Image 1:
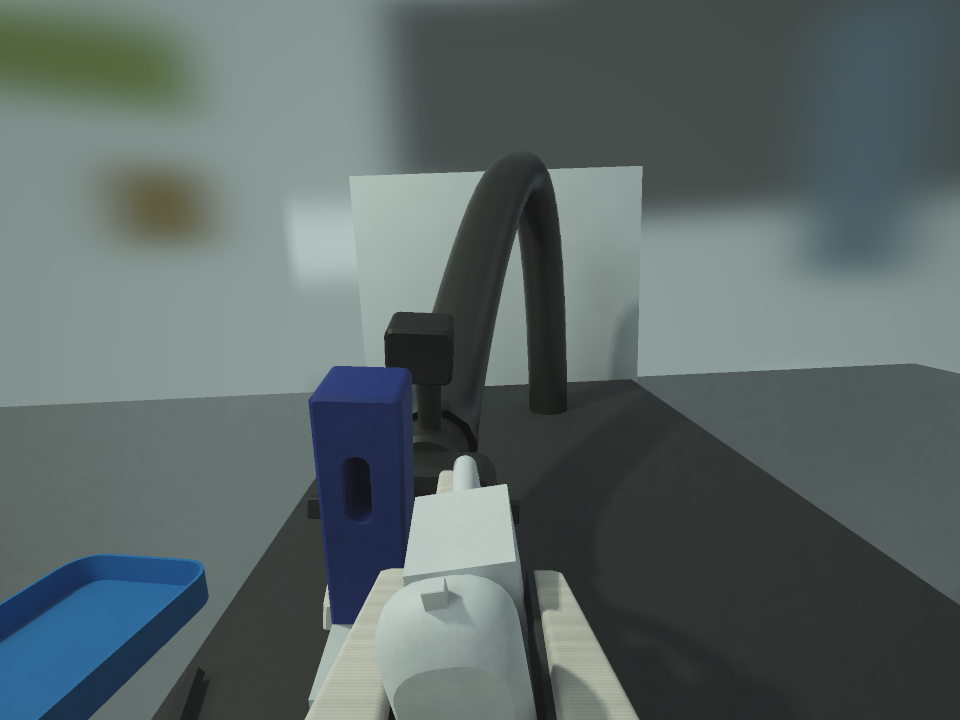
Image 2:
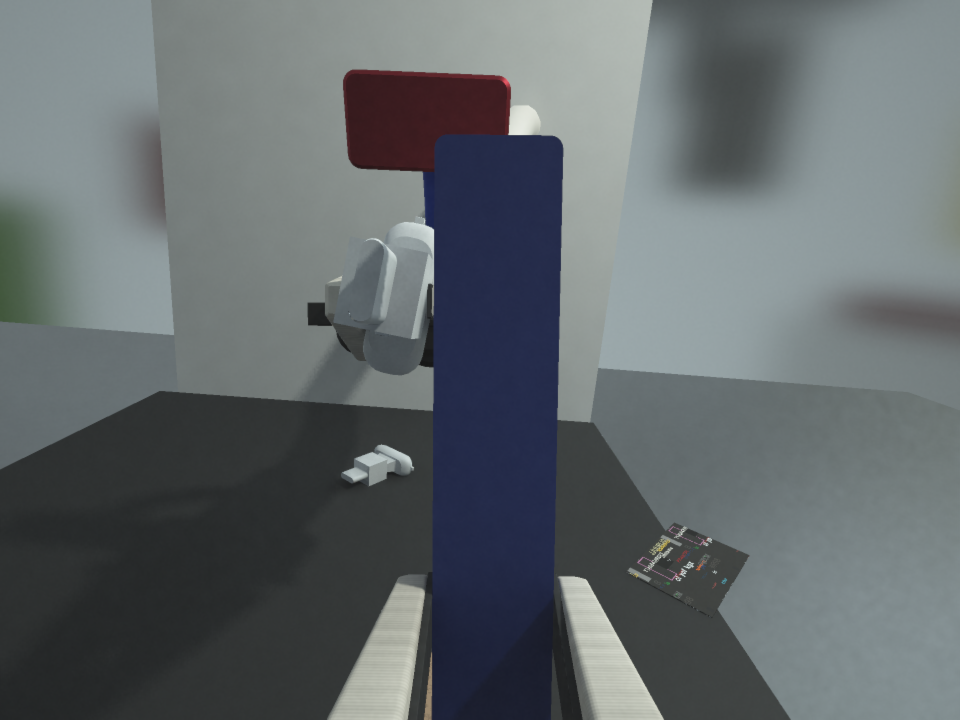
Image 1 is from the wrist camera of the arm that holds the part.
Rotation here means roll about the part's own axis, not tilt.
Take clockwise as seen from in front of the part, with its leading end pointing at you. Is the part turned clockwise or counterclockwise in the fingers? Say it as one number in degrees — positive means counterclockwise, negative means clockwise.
-11

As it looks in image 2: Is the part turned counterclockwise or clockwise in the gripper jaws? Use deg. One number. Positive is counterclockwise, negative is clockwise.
-11

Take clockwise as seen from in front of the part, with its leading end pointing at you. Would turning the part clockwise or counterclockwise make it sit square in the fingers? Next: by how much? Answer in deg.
counterclockwise, 11 degrees
